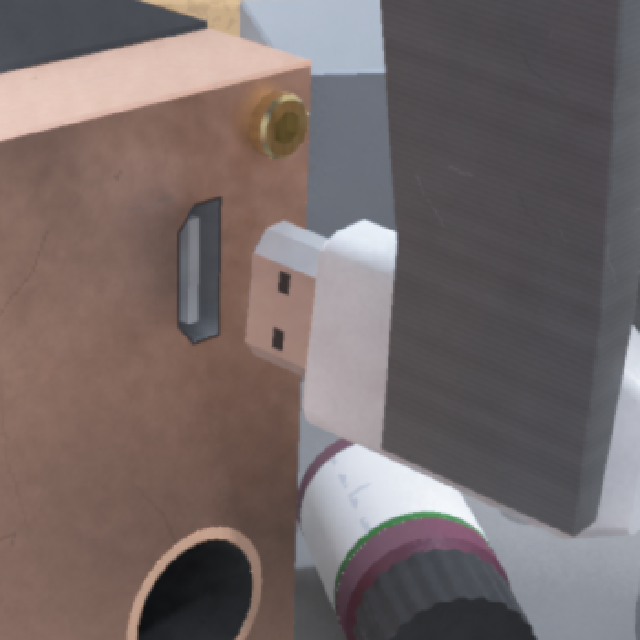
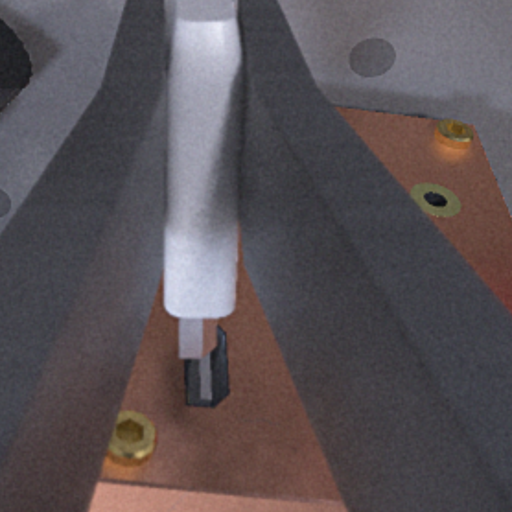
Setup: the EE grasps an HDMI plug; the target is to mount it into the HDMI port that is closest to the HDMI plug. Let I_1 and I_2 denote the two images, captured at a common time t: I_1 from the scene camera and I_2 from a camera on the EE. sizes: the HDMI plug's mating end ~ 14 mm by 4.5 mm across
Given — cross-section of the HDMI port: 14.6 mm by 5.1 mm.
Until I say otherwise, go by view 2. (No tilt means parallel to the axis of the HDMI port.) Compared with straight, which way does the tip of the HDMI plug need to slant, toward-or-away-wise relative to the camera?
Away from the camera
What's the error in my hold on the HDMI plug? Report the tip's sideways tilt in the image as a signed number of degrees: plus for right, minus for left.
10°
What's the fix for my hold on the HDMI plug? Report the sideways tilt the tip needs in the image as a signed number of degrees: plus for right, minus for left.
-10°
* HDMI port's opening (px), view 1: (199, 273)
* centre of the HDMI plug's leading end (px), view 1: (261, 290)
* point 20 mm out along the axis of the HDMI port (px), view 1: (339, 333)
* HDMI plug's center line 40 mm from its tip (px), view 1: (608, 438)
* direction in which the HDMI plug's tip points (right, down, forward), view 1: [-0.79, -0.35, 0.51]
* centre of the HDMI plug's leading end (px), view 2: (196, 320)
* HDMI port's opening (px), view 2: (206, 360)
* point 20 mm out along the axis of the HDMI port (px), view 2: (235, 247)
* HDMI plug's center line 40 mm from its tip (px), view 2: (202, 33)
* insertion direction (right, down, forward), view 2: [-0.15, 0.81, 0.57]
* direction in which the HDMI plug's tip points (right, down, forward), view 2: [0.00, 0.87, 0.50]
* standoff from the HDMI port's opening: 7 mm
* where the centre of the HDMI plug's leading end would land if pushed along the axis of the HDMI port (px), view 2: (187, 355)
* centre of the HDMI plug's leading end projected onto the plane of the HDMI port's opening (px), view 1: (217, 271)
